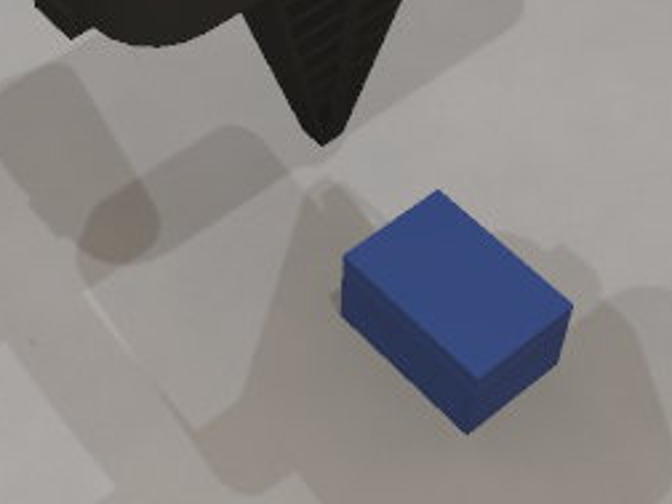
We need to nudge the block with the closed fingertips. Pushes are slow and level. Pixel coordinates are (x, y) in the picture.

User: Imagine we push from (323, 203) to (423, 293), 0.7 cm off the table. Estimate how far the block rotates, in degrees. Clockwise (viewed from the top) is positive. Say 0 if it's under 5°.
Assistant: 0
